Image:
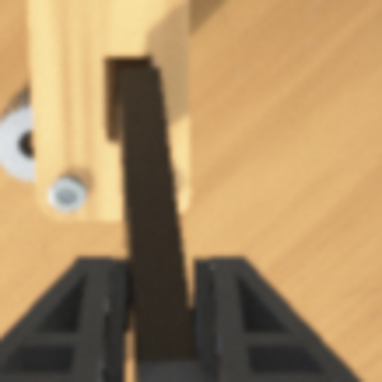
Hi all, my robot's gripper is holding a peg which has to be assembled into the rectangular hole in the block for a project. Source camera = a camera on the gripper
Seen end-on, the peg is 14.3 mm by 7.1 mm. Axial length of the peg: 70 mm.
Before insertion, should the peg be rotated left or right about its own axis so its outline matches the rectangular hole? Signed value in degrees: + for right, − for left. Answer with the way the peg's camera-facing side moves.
-0.6

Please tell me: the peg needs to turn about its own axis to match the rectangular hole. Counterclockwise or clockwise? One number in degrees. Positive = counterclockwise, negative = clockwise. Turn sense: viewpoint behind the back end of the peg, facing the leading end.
0.6

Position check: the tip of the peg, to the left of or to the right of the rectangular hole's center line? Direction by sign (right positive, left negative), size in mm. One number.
1.7

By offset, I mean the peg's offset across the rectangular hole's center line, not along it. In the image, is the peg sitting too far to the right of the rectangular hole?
Yes

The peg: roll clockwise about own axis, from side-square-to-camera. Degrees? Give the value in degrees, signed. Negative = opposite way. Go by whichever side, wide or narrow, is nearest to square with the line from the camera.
4.5

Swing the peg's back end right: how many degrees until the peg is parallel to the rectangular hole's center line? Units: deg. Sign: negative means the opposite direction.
-4.9

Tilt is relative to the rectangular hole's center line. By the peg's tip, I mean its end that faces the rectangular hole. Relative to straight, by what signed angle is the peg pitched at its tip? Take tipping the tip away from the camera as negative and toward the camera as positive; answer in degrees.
+13.0°

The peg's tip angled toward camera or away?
toward

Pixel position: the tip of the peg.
[139, 105]

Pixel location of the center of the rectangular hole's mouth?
[129, 99]

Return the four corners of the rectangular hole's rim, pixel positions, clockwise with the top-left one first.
[105, 56], [152, 55], [153, 141], [107, 142]

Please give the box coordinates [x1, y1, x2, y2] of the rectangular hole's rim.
[105, 55, 153, 142]

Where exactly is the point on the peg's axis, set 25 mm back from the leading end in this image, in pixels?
[147, 191]

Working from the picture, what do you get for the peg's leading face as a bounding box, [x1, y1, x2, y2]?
[117, 67, 160, 142]

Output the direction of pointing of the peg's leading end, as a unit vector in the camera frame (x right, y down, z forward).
[-0.07, -0.50, 0.86]

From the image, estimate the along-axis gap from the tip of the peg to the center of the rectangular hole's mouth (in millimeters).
3.0

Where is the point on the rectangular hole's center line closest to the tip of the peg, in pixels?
[129, 104]

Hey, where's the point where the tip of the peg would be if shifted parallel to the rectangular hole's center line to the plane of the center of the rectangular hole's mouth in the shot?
[139, 100]
